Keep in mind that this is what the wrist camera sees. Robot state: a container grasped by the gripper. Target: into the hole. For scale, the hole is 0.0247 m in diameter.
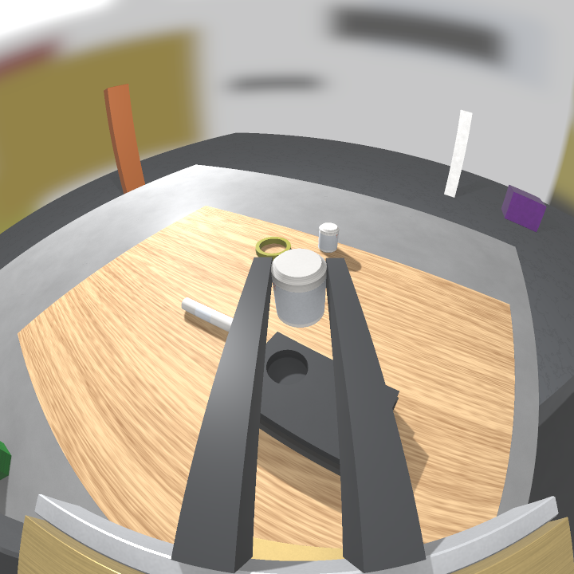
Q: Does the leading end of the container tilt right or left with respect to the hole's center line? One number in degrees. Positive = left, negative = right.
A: -2.6
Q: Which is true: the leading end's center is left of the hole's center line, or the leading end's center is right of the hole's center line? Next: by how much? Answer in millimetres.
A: right, 6.9 mm
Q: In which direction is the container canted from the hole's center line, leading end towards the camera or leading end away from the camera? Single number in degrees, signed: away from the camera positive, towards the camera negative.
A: 2.6
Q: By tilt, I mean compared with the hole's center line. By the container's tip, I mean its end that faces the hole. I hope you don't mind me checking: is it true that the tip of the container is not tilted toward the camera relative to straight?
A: Yes
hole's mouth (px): (287, 366)
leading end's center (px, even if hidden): (300, 311)
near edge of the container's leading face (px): (301, 326)
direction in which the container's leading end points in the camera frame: [0.04, 0.75, 0.66]
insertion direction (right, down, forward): [0.00, 0.78, 0.63]
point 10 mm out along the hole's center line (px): (286, 357)
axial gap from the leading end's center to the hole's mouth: 48.3 mm
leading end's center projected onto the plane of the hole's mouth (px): (299, 368)
